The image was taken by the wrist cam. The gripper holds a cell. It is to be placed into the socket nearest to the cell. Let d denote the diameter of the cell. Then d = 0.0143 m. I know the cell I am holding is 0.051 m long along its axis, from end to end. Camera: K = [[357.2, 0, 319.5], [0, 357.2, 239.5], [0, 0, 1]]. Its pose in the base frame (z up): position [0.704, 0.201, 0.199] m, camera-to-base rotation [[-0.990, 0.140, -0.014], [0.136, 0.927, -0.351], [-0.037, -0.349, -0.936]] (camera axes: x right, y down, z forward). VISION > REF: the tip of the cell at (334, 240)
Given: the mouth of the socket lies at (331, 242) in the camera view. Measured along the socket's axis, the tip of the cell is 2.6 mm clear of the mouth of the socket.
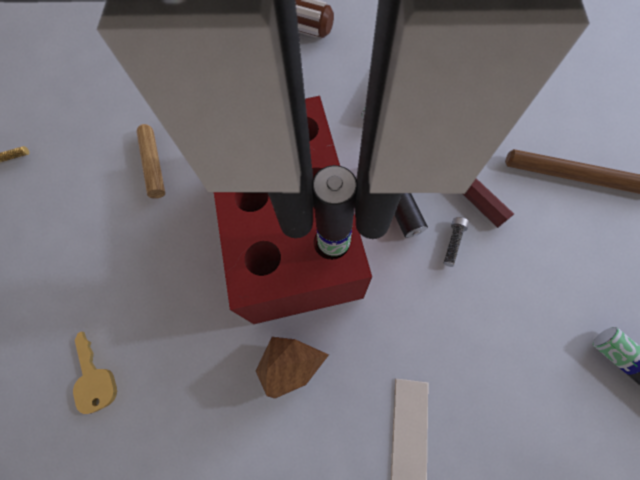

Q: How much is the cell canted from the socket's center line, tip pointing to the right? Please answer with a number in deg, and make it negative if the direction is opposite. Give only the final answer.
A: 0

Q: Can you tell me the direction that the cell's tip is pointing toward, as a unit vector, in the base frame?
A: [0.00, 0.00, -1.00]

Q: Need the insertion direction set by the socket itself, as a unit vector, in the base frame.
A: [0.00, 0.00, -1.00]

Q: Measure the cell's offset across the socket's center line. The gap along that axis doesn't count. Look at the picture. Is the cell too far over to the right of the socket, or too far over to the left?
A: right
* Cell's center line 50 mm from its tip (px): (334, 184)
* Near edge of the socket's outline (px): (331, 259)
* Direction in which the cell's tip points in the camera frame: [0.03, 0.35, 0.94]
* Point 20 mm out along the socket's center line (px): (331, 224)
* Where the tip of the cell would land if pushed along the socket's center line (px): (334, 242)
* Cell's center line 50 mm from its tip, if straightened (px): (334, 184)
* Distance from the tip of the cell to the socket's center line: 1.0 mm
